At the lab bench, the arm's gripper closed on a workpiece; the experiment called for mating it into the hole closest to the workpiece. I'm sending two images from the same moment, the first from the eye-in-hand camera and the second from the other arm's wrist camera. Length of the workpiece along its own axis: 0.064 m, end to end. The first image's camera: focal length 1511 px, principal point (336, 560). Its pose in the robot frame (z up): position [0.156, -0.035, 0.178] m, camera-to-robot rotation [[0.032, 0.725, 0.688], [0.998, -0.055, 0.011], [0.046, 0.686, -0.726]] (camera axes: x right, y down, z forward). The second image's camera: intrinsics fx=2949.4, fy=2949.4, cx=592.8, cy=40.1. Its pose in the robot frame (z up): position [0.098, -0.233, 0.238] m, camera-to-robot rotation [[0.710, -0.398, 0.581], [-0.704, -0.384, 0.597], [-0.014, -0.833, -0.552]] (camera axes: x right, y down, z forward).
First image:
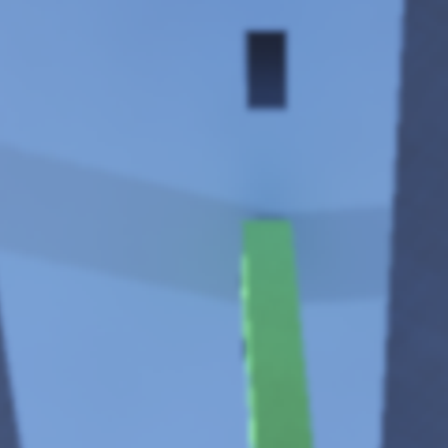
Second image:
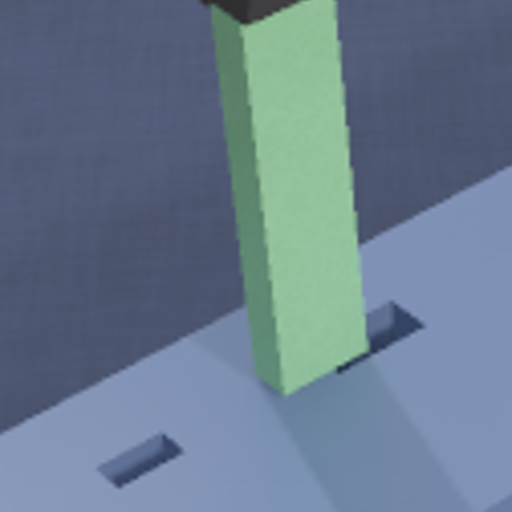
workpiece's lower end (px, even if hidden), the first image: (266, 262)
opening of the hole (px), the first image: (269, 318)
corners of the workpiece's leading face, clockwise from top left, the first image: (247, 222), (285, 222), (285, 300), (248, 301)
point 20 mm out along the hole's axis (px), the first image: (272, 430)
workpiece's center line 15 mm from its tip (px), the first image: (272, 343)
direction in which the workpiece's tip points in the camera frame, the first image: [-0.07, -0.68, 0.72]
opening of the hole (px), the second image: (365, 336)
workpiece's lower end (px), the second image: (312, 366)
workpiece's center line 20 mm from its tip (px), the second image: (295, 212)
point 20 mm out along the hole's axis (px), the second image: (354, 186)
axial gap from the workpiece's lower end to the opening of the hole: 0.2 mm
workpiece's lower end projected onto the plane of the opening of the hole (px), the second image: (312, 367)
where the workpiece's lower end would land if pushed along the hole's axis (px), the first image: (266, 261)

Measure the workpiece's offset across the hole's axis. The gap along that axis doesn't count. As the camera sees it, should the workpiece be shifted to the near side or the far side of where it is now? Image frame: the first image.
the far side

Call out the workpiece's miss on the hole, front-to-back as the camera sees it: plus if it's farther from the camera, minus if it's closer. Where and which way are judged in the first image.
-7.4 mm

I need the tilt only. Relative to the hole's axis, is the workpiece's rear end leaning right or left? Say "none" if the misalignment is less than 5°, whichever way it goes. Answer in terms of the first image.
none

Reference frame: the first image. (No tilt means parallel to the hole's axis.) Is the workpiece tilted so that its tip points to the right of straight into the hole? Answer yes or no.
no
